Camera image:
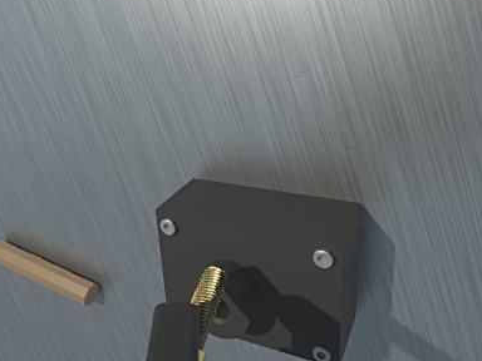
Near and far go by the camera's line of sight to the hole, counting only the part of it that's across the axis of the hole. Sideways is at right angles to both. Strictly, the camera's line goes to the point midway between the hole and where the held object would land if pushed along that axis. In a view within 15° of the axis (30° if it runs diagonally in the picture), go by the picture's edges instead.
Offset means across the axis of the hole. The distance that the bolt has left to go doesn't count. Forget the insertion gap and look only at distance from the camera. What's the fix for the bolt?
Move it away from the camera.

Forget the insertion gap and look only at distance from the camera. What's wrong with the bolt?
Too close to the camera.

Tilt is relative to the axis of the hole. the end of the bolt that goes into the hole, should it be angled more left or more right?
right
